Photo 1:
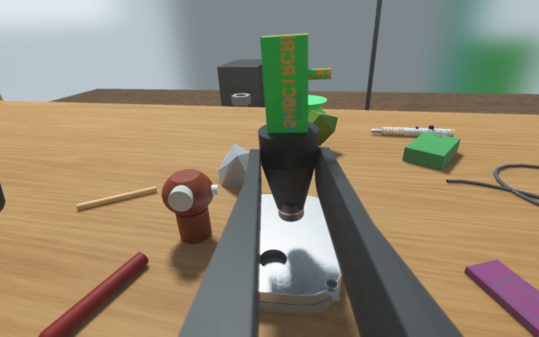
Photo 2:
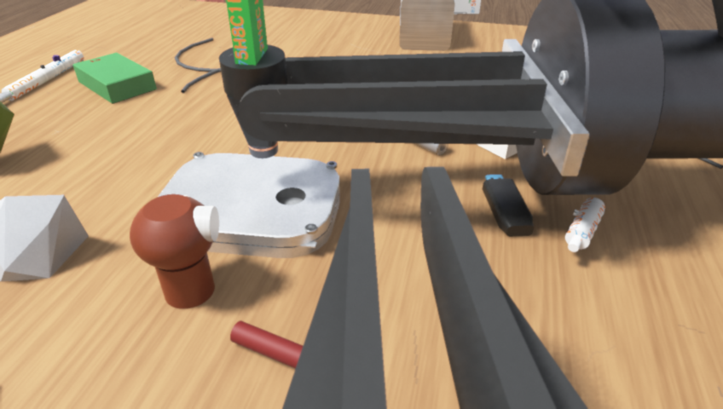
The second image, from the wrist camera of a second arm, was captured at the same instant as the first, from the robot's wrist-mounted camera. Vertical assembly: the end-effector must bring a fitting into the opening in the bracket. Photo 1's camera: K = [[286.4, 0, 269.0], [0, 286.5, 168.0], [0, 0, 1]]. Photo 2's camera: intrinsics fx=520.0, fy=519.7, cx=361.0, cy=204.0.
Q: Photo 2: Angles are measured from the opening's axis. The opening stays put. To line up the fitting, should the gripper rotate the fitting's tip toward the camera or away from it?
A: Rotate the tip 1.6° toward the camera.
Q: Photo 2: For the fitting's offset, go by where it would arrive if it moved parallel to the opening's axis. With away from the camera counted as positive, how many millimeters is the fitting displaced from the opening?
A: 11.1 mm
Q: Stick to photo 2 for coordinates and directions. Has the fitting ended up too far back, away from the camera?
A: Yes
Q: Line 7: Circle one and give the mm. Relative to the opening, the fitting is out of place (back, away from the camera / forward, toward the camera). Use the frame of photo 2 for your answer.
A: Back, away from the camera, 11.1 mm
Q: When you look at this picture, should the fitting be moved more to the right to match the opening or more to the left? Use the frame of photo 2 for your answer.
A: right
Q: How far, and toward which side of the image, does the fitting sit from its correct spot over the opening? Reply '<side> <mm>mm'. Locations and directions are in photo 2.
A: left 9.0mm
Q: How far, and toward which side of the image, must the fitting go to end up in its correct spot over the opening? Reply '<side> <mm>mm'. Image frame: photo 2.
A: right 9.0mm
